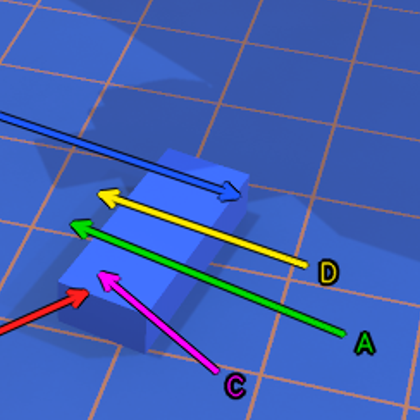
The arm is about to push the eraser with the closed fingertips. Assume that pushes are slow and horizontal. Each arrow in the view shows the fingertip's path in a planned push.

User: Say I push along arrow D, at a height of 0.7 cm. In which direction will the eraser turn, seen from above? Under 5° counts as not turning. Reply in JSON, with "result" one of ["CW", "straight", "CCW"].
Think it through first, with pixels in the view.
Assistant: The push goes from (305, 265) to (101, 194).
In the view, it goes mostly left.
The center of mass is at (157, 245). Projected to the push's height, it's at (157, 240).
The push's line passes above the center of mass.
Pushing left, above the center of mass, turns it counterclockwise.
Answer: {"result": "CCW"}
